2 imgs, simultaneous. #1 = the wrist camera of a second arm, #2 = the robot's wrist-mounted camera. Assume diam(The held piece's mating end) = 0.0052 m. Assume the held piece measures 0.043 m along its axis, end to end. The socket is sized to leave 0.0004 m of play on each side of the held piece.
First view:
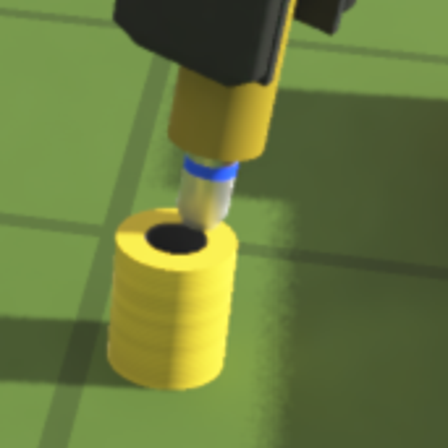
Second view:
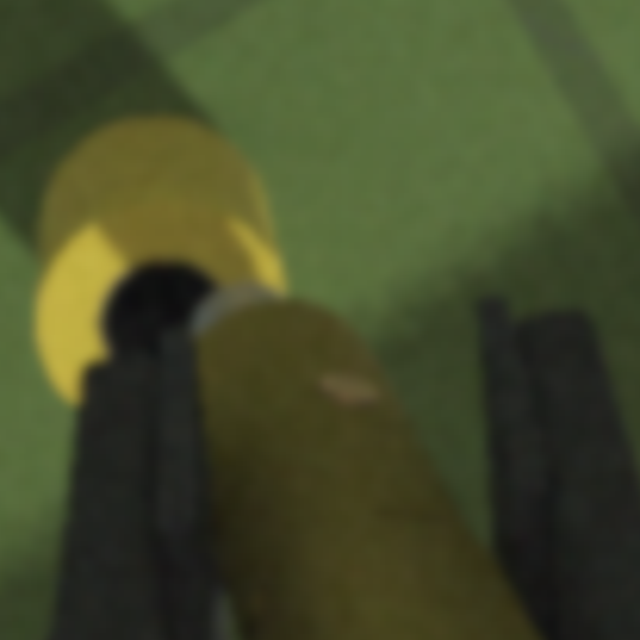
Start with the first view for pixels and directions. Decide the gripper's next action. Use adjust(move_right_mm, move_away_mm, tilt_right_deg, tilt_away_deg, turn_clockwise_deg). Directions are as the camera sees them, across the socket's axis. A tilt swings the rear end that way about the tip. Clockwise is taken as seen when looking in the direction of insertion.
adjust(-2.1, -3.0, -5, -4, 0)
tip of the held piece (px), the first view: (198, 222)
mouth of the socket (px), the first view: (176, 238)
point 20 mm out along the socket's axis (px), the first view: (194, 55)
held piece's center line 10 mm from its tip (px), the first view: (216, 132)
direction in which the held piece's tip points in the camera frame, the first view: [-0.13, 0.85, 0.51]
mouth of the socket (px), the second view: (163, 320)
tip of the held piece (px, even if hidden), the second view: (239, 320)
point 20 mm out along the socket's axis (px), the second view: (180, 500)
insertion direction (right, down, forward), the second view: [-0.16, -0.19, 0.97]
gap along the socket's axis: 0 mm
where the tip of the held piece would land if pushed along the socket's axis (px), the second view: (239, 318)
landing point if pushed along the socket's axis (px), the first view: (198, 225)

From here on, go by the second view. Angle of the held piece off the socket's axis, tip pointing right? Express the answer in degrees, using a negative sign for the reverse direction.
-6

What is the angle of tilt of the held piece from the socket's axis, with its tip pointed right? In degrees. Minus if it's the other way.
-6
